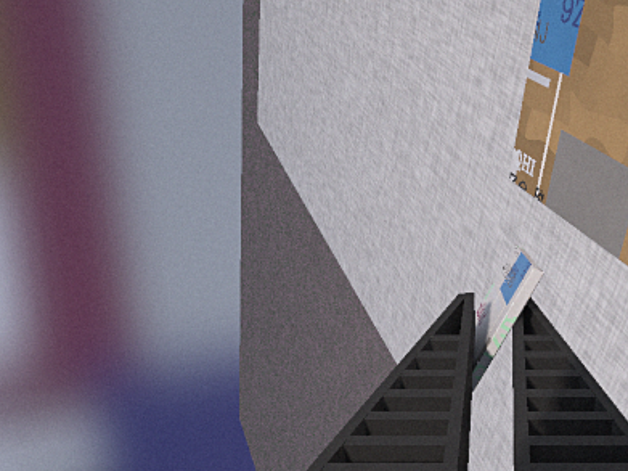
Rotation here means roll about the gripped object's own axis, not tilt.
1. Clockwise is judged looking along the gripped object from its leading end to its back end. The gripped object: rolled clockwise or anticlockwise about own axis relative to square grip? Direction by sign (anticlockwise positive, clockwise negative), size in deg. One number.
31

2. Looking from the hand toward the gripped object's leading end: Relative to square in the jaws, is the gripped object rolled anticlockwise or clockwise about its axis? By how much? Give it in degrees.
Clockwise, 31°

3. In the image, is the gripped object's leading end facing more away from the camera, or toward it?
Away
